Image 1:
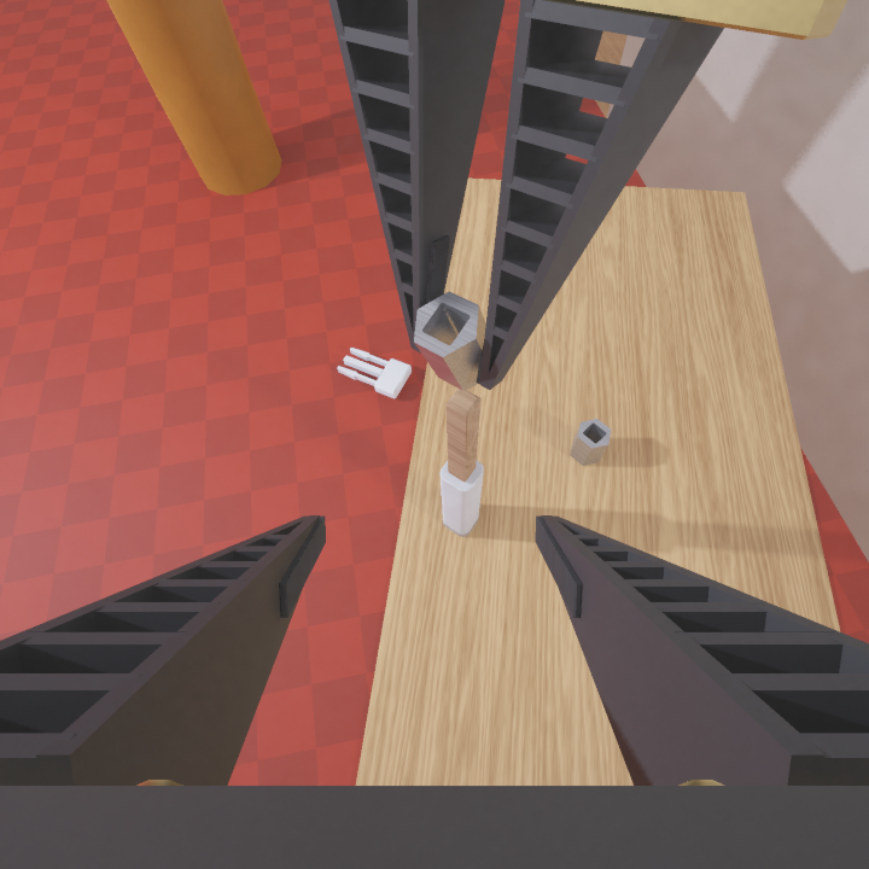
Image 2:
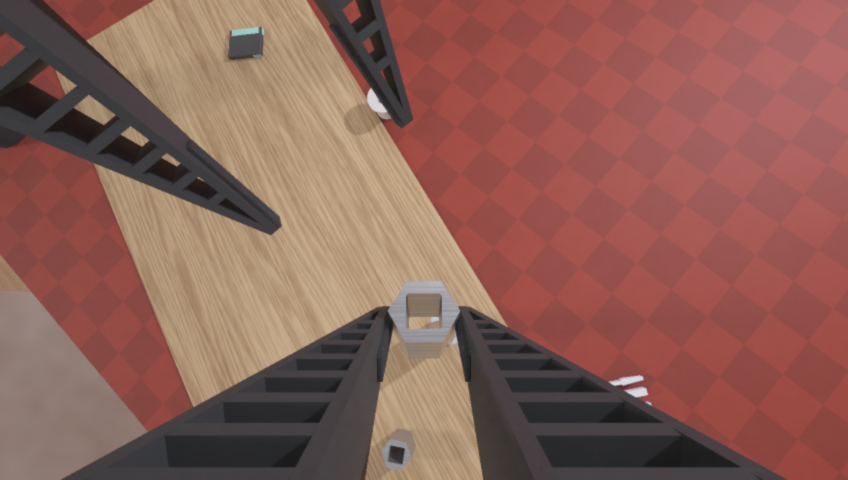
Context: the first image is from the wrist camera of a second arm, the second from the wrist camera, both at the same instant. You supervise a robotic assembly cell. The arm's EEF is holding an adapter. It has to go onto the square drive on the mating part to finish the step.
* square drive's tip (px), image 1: [463, 399]
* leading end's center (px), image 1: [466, 362]
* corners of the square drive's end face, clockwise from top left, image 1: [460, 387], [479, 397], [466, 413], [448, 402]
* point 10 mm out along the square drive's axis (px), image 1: [464, 384]
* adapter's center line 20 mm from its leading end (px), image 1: [449, 330]
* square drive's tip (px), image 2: [438, 335]
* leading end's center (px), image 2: [423, 331]
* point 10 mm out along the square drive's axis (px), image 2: [436, 336]
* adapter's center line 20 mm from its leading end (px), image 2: [423, 314]
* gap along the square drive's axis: 28.1 mm
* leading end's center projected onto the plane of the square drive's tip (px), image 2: [431, 328]
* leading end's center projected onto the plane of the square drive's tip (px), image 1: [465, 408]

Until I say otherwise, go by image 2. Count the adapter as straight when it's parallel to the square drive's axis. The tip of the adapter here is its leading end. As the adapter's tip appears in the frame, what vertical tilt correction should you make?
Tip tilted up

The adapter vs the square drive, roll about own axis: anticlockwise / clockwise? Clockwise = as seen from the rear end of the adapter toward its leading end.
clockwise

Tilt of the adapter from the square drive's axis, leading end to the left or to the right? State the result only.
left

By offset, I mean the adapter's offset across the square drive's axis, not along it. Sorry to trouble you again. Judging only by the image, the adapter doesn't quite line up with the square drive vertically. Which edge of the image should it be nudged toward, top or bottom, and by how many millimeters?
Bottom, 2.7 mm
